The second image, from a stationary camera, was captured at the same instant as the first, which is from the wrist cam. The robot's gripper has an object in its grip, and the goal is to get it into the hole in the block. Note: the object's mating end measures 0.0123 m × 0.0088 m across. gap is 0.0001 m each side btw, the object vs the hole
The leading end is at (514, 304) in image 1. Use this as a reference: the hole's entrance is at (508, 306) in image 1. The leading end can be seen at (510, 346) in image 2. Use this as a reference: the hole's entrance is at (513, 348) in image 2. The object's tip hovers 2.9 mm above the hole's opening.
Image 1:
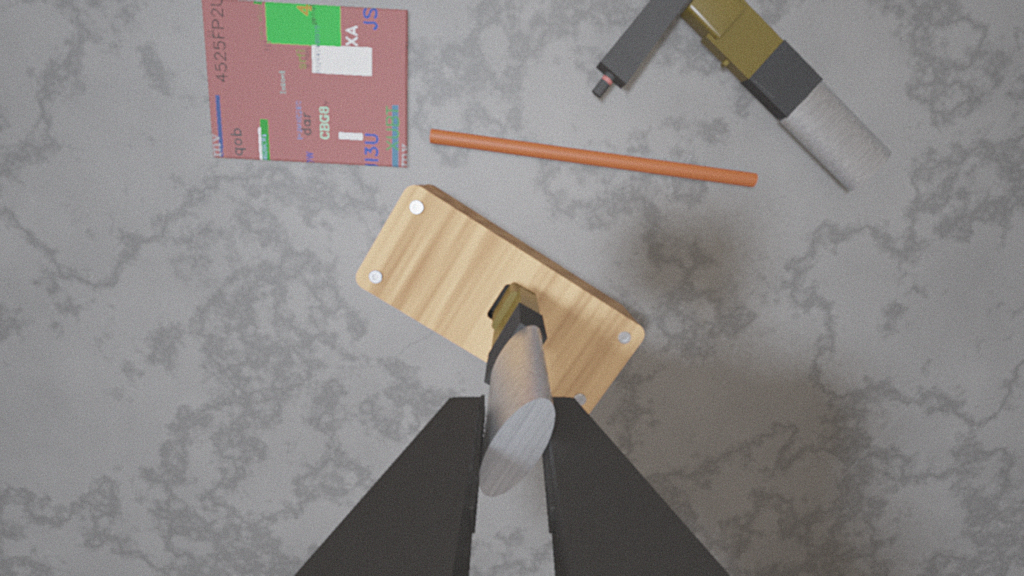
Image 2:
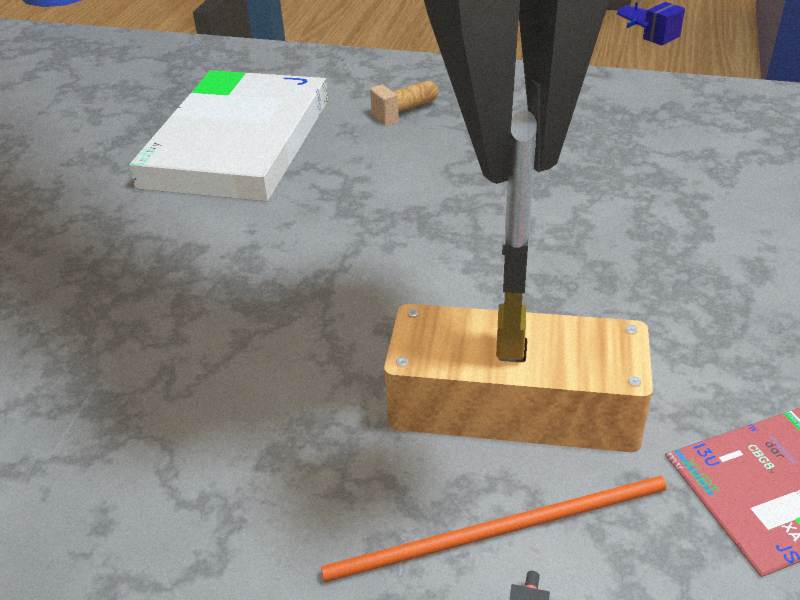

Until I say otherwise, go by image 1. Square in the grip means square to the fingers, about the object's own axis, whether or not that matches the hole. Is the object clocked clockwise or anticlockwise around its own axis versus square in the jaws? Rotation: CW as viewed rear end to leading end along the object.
clockwise

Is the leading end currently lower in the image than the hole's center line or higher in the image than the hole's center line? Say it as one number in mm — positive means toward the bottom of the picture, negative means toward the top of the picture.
-1

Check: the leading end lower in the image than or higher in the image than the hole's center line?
higher

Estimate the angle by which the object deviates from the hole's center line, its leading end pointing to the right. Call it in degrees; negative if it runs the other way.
0

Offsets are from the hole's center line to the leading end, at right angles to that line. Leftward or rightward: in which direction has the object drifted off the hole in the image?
Rightward

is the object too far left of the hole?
no
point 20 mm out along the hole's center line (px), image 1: (507, 326)
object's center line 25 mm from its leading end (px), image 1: (515, 329)
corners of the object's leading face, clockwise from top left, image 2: (497, 334), (523, 335), (522, 360), (496, 358)
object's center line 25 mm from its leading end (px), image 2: (513, 287)
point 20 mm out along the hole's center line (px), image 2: (515, 302)
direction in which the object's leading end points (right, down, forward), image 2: [0.04, 0.76, 0.64]
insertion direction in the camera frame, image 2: [0.04, 0.76, 0.64]
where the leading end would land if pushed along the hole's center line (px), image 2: (509, 353)
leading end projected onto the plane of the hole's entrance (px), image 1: (514, 302)
